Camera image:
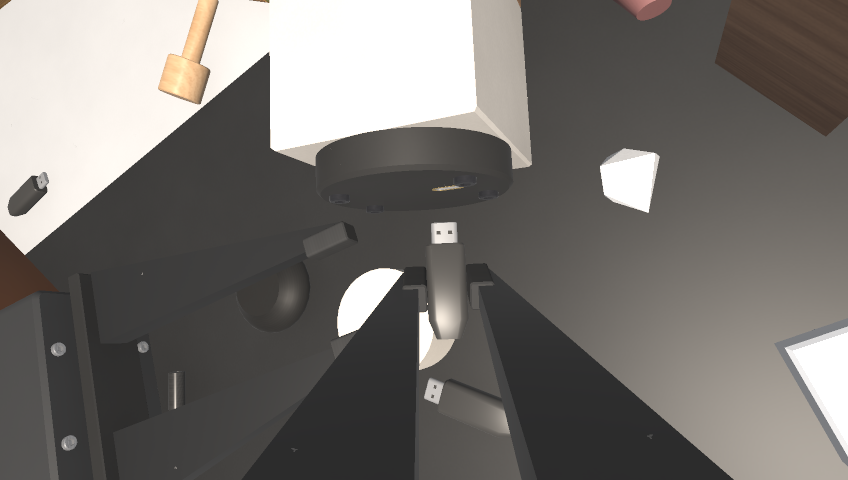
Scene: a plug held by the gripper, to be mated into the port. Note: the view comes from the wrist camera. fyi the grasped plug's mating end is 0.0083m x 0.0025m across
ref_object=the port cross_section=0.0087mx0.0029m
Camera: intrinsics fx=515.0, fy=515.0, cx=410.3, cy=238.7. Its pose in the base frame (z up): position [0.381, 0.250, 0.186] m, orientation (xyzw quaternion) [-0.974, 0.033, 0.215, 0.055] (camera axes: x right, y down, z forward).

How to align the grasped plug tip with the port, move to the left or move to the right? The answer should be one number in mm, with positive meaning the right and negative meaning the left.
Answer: 1.9
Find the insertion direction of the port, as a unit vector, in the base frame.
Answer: [0.00, 1.00, 0.00]
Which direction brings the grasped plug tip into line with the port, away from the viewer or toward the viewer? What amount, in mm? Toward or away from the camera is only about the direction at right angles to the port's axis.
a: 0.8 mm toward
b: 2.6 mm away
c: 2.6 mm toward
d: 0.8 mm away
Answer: c
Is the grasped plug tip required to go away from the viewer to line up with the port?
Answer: no
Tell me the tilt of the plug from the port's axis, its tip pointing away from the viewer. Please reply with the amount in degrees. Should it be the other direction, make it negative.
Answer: 0.0
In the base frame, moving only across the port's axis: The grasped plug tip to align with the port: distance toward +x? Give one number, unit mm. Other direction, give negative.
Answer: 2.7
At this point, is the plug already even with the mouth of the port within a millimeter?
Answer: no
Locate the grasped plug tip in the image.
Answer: (443, 222)
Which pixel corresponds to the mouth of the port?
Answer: (447, 188)
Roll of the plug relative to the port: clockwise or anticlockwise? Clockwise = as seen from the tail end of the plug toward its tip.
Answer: clockwise
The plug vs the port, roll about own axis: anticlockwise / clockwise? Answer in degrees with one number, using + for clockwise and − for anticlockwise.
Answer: 22.7
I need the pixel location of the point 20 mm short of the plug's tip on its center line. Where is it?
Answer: (446, 285)
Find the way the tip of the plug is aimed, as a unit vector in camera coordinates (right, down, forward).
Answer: [-0.04, -0.99, 0.12]
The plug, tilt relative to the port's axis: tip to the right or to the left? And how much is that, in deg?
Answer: 0.0°
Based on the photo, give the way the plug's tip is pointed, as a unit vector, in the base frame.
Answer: [0.00, 1.00, 0.00]
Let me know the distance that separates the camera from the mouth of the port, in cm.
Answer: 16.5 cm
